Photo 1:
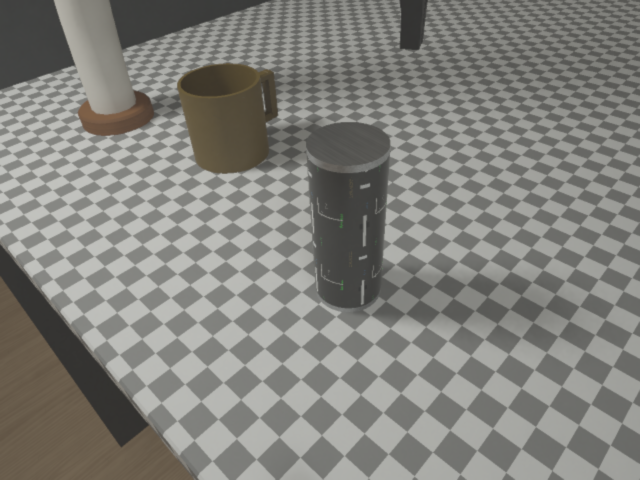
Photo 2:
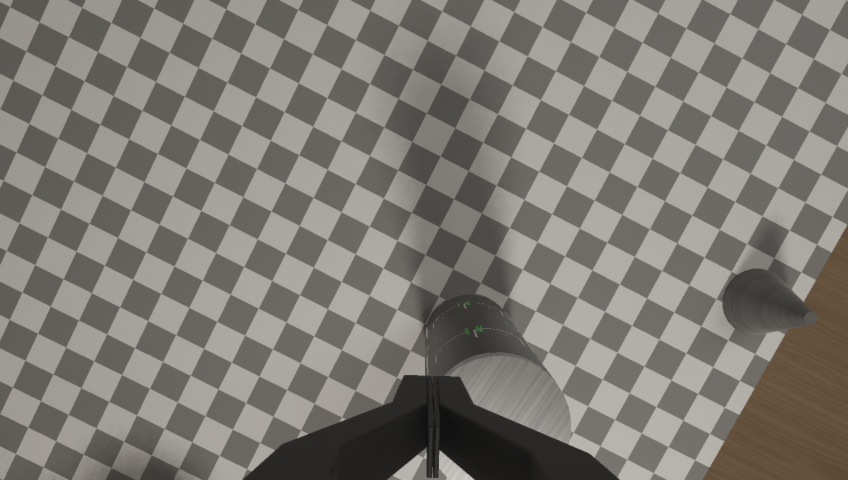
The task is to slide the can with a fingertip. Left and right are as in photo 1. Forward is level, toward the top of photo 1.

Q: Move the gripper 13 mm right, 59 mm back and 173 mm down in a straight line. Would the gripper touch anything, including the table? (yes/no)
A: no
